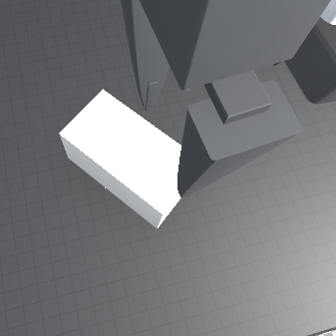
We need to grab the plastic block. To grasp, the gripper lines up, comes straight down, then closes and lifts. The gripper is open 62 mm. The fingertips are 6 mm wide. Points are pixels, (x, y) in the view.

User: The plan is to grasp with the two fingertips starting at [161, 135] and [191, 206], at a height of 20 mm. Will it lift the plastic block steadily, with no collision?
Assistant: No.
